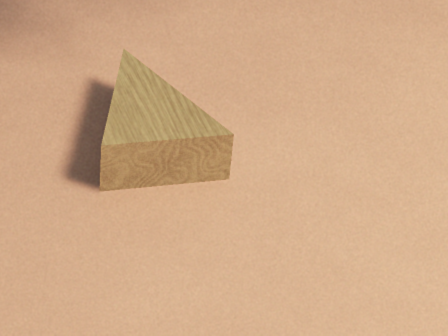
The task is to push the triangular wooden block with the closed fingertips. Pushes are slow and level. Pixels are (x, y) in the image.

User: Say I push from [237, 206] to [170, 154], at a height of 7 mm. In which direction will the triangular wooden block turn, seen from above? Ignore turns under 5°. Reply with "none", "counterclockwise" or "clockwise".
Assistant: none
